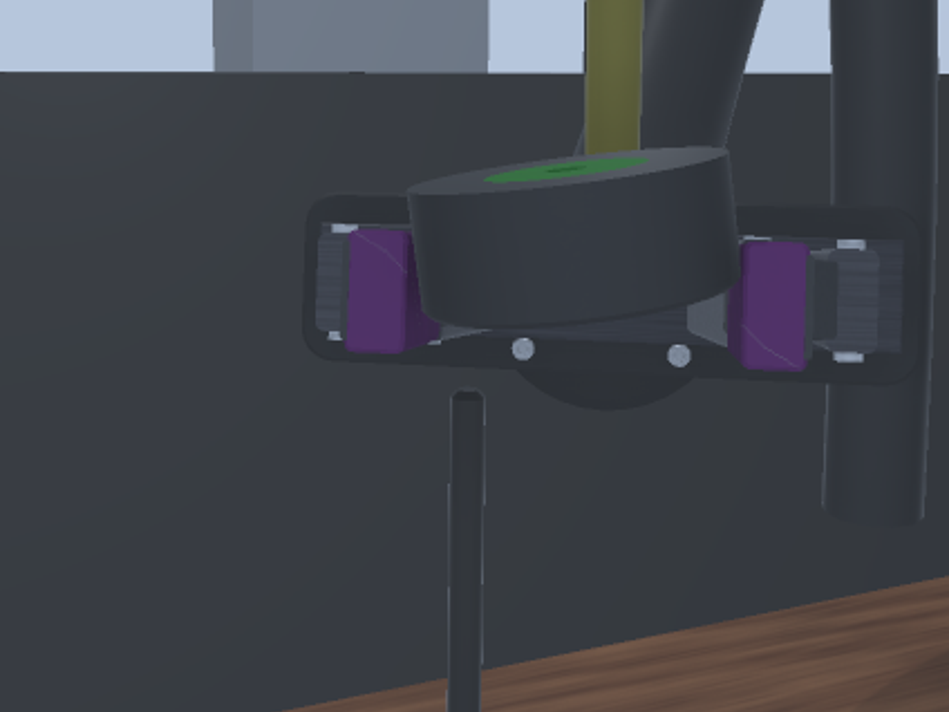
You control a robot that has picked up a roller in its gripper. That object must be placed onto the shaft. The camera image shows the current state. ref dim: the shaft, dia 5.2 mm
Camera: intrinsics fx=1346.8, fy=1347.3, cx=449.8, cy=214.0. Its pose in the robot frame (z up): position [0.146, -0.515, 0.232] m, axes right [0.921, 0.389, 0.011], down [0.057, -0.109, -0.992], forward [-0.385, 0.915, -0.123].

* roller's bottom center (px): (580, 294)
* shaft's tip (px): (467, 389)
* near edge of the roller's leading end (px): (587, 325)
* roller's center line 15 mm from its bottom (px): (567, 182)
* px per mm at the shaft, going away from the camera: 1.7
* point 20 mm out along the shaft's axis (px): (469, 255)
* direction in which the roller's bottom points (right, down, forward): [0.13, 0.99, 0.11]
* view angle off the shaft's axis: 76°
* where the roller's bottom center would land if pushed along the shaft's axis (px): (577, 423)
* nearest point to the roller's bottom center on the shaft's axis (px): (469, 270)

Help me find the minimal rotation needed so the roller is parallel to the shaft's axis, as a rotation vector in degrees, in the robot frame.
[-2, 8, 0]

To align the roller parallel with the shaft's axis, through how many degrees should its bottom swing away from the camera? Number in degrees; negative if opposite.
0

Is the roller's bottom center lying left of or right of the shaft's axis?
right

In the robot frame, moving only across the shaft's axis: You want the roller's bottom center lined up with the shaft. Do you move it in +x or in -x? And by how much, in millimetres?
-x, 20.4 mm

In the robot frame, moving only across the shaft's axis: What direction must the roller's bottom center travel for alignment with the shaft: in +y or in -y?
+y

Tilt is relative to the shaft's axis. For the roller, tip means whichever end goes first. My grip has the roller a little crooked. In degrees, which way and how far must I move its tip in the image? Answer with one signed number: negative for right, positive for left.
8°

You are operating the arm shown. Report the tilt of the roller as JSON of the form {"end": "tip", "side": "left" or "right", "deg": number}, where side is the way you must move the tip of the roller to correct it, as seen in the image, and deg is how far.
{"end": "tip", "side": "left", "deg": 8}

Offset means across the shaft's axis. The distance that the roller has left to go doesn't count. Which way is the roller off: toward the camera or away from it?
Toward the camera, 17.2 mm.

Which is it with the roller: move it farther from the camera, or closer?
Move it farther from the camera, 17.2 mm.

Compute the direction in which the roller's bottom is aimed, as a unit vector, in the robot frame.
[0.13, 0.04, -0.99]
